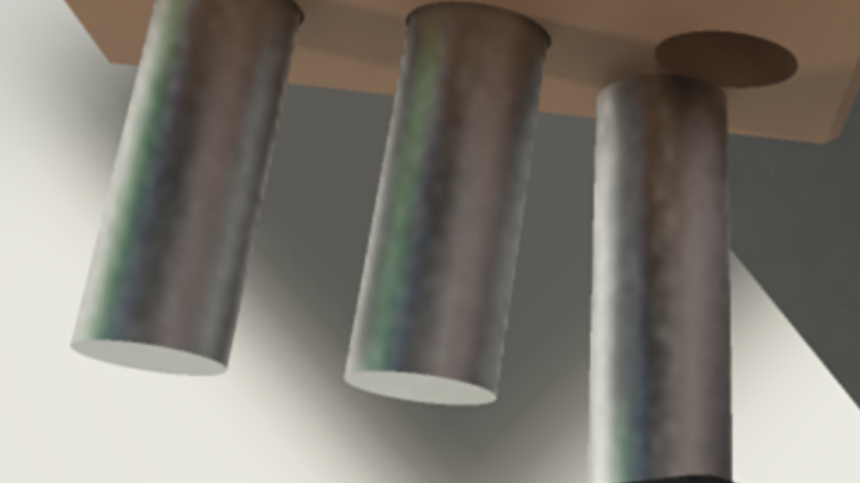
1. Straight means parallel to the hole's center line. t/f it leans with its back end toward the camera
true
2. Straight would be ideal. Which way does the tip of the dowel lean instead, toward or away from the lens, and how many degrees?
Away from the lens, 3.7°
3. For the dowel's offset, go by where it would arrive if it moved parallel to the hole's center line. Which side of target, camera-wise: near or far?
Far.
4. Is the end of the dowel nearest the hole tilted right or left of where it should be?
left
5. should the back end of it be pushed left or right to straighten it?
left
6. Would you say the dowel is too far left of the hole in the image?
Yes
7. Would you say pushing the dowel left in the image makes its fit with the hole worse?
Yes
